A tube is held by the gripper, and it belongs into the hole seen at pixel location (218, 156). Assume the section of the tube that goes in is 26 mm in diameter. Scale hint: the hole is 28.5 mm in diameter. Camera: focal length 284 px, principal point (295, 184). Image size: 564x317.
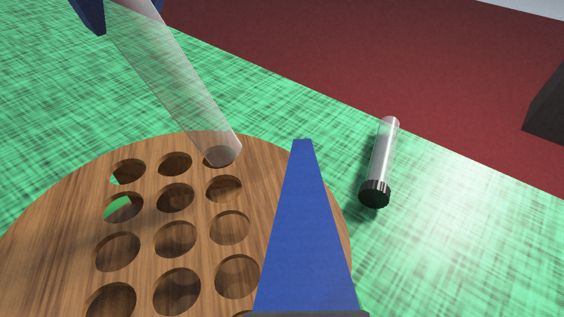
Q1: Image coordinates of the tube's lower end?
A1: (225, 154)

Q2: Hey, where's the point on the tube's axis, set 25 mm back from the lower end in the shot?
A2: (206, 127)

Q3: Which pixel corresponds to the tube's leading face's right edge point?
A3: (240, 146)

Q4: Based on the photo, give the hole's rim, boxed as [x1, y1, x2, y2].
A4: [201, 145, 235, 168]

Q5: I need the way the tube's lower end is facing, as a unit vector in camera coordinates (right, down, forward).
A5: [0.31, 0.61, 0.73]

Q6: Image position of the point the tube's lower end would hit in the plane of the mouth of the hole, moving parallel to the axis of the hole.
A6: (231, 179)

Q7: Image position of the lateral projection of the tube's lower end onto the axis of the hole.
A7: (212, 130)

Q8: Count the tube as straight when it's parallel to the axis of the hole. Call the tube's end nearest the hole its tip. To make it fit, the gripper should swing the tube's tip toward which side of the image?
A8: Left

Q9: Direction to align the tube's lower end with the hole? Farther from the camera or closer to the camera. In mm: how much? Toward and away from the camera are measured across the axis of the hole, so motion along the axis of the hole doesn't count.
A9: 28.6 mm farther

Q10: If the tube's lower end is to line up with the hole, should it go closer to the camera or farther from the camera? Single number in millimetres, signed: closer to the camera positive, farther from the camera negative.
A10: -28.6
